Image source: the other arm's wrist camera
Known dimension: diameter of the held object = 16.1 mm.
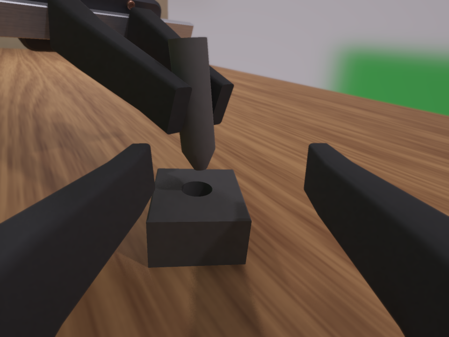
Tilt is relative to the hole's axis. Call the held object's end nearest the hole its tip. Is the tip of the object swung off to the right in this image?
Yes.
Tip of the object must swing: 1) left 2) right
1
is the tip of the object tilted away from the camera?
no
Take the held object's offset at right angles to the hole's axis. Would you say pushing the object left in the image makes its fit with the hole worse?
No
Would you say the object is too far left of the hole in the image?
No
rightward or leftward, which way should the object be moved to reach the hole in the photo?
leftward
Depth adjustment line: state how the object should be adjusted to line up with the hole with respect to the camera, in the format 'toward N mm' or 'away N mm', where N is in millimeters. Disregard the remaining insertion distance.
away 5.9 mm
